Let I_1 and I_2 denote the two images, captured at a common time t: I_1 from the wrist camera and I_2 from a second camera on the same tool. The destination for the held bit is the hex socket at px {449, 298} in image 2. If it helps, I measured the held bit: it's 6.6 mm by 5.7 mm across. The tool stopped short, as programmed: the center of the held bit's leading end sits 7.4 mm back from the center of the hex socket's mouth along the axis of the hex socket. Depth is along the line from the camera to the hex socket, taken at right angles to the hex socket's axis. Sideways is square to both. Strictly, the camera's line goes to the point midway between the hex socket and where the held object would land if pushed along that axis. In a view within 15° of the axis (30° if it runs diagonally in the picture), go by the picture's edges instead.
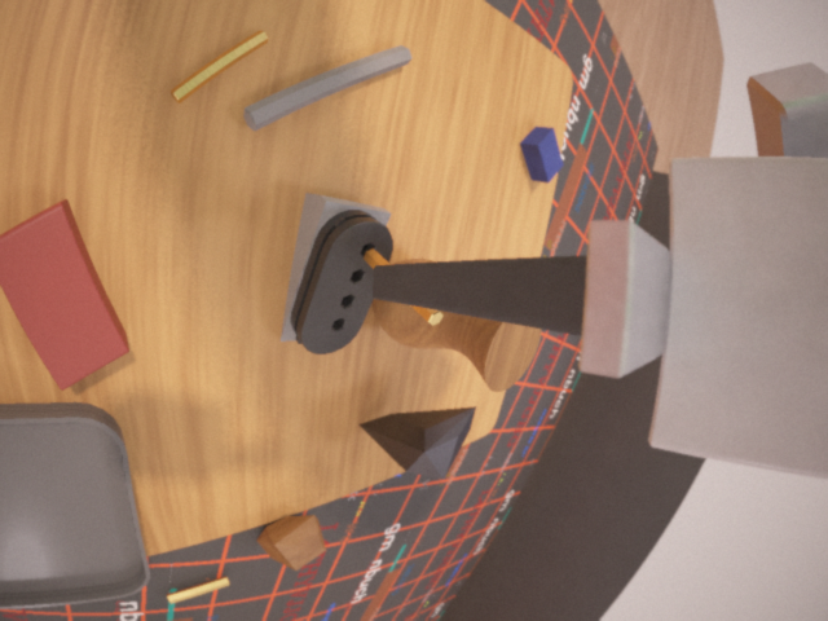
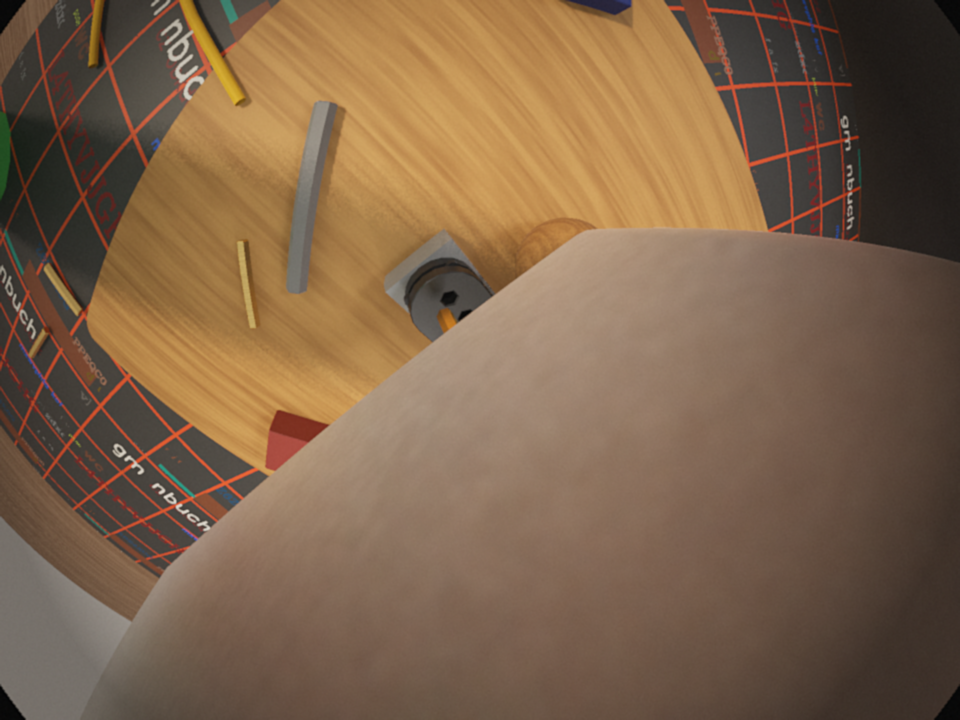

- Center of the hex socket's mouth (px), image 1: (368,250)
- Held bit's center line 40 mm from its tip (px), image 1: (428,311)
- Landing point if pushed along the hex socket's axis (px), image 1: (361,247)
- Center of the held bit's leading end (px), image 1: (370,255)
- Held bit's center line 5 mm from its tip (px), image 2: (447,321)
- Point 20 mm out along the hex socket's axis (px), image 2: (464,327)
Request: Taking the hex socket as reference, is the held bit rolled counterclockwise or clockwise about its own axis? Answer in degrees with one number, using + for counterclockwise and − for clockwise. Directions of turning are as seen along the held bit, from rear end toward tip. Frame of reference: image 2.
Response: 0
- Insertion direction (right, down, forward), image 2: [-0.34, -0.65, 0.68]
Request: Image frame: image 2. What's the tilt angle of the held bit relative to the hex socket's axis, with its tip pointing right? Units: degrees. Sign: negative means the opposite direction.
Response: 0
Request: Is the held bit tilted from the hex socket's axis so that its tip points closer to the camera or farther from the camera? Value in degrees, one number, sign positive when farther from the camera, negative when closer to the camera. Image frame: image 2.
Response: 0
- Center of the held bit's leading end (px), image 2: (444,314)
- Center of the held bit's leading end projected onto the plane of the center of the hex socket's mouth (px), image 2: (439,303)
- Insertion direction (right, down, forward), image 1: [-0.57, -0.57, 0.59]
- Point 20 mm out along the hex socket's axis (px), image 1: (393,274)
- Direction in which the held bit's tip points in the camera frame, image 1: [-0.57, -0.57, 0.59]
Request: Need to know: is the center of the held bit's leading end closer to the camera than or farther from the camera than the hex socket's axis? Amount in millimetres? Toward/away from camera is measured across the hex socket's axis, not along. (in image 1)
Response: Closer, 4.5 mm
